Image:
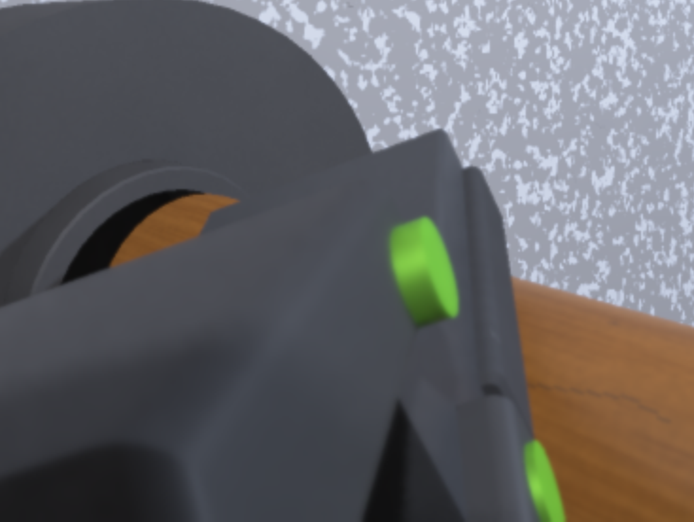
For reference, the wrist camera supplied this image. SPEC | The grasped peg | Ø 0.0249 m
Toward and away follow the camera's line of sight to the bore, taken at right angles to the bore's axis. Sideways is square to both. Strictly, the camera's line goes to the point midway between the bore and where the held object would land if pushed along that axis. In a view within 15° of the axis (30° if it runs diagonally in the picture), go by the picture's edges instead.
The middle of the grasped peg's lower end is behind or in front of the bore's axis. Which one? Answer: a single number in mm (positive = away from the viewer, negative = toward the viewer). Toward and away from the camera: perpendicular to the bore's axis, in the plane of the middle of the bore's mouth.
0.0

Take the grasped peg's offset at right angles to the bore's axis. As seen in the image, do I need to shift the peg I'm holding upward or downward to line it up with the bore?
downward
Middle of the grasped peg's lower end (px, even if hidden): (185, 289)
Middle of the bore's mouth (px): (164, 303)
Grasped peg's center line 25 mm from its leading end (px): (295, 339)
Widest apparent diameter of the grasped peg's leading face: 176 px
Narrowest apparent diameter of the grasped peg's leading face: 134 px
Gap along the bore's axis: 2.8 mm
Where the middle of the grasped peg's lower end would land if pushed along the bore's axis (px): (175, 284)
